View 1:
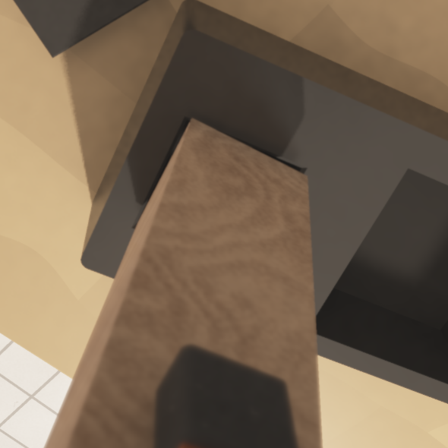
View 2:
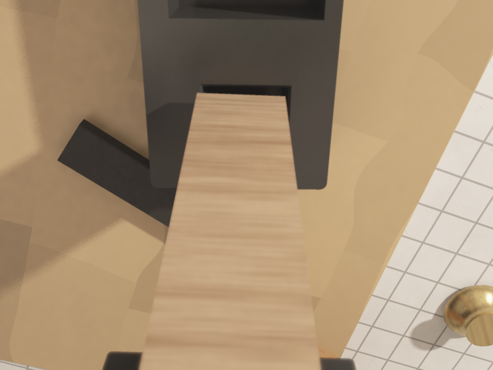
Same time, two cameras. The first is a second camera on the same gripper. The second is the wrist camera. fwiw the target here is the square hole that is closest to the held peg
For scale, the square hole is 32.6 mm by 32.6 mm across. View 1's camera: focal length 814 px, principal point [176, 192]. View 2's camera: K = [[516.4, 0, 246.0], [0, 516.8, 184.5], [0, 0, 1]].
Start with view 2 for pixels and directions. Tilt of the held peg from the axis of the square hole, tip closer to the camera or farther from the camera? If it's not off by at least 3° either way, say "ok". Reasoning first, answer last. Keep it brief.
If it were straight, the held peg would be seen about 20° from end-on
It's seen about 28° from end-on
Its back end leans 28 - 20 = 8° farther from the camera, so its tip points closer to the camera
=> closer

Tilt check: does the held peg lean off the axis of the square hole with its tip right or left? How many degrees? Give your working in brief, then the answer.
Tip at [239, 132]
50 mm back along its center line: [236, 210]
If it were straight, that would be at [237, 190]
The difference has a component of 0.7 px left
At about 3.33 px/mm, that's 0.7 / 3.33 = 0.2 mm
Its back end leans asin(0.2 / 50) = 0° that way
=> 0°

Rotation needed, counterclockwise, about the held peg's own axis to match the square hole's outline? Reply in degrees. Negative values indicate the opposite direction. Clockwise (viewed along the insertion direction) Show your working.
Across its tip, its midline runs from [201, 130] to [278, 133]
Matched to the square hole, that would run from [201, 131] to [278, 132]
So it's rolled about 1° clockwise
=> 1

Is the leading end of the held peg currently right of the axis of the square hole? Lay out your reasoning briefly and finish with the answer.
Tip at [239, 132], square hole at [244, 128]
Gap along the axis ≈ 3.6 mm
Pushed straight in, it lands at [239, 128]
Its miss has a component of 5.0 px left
Scale that way ≈ 2.56 px/mm
Offset = 5.0 / 2.56 = 2.0 mm
=> no
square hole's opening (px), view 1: [217, 198]
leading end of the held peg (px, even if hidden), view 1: [221, 197]
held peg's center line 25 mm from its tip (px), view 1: [212, 239]
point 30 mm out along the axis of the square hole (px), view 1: [223, 256]
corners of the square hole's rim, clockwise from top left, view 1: [186, 121], [302, 169], [246, 268], [136, 226]
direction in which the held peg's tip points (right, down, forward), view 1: [0.13, -0.38, 0.92]
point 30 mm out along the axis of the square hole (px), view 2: [244, 158]
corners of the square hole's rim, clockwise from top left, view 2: [202, 86], [288, 88], [284, 167], [204, 166]
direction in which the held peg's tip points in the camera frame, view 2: [0.01, -0.56, 0.83]
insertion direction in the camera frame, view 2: [0.00, -0.44, 0.90]
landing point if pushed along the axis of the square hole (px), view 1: [220, 191]

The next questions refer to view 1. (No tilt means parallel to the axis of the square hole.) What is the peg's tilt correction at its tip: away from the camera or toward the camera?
The tip needs 5° toward the camera.

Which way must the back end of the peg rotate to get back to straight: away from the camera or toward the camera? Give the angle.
Away from the camera, 5°
